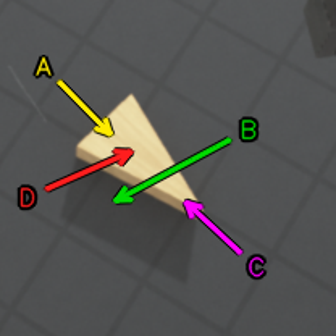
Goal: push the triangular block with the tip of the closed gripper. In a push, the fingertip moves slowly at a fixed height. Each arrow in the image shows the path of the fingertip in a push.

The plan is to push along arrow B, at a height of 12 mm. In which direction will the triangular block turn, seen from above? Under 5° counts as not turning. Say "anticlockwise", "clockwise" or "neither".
clockwise
